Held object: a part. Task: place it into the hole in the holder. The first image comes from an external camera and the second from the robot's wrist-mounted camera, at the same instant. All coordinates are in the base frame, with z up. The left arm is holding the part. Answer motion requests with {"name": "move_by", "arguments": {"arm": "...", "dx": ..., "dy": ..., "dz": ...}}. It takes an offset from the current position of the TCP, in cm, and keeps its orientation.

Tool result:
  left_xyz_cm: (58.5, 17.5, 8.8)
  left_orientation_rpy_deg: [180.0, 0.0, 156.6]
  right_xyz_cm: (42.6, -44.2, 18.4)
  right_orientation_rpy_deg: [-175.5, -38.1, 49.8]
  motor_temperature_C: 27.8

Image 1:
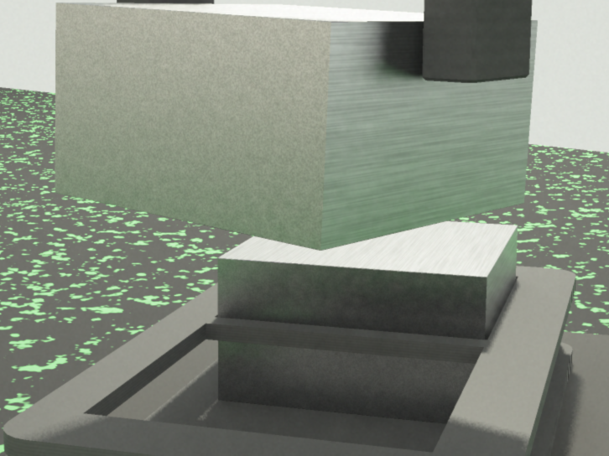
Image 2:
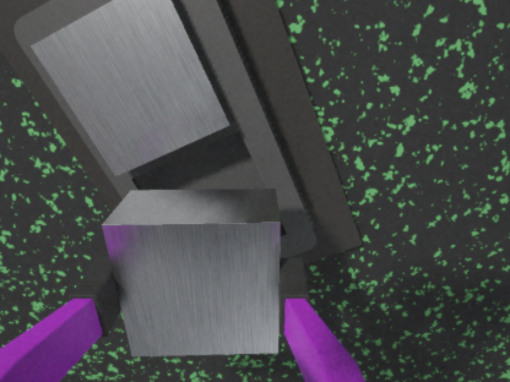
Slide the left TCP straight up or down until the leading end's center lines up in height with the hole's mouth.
{"name": "move_by", "arguments": {"arm": "left", "dx": 0.0, "dy": 0.0, "dz": -3.5}}
